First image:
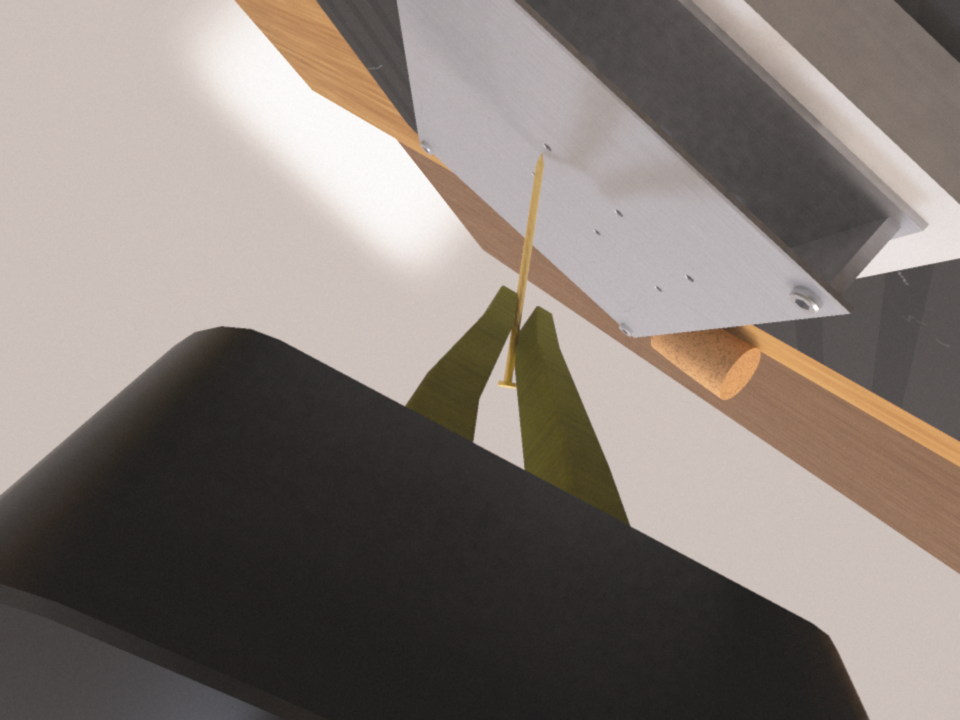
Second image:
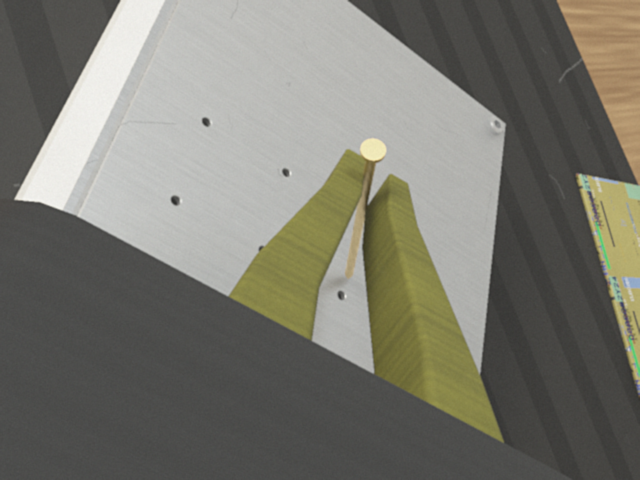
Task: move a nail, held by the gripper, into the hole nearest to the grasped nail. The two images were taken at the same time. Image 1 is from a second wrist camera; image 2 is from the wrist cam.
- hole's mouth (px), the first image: [547, 147]
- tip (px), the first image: [541, 153]
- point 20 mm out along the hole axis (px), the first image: [490, 209]
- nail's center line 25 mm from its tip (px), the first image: [527, 250]
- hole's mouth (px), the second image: [341, 295]
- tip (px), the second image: [348, 278]
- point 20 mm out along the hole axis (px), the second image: [397, 269]
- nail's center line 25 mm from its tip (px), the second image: [357, 232]
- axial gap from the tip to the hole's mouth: 0.2 mm
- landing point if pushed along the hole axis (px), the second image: [347, 278]
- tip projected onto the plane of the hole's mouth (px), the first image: [542, 152]
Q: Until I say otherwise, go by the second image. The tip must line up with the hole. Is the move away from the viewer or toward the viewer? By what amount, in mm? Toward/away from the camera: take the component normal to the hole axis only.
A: 4.1 mm toward
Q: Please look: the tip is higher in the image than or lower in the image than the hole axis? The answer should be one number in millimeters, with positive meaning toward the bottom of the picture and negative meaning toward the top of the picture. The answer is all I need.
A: -2.9
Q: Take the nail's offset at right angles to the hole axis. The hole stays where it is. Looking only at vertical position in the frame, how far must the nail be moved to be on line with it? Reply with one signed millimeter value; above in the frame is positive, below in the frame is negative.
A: -2.9 mm
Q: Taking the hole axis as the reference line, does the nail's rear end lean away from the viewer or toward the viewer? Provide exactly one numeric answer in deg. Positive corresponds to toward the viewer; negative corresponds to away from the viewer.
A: +29
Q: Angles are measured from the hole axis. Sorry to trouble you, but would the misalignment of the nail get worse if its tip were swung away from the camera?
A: Yes
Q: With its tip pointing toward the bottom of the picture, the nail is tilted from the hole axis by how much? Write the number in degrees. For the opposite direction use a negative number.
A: +18
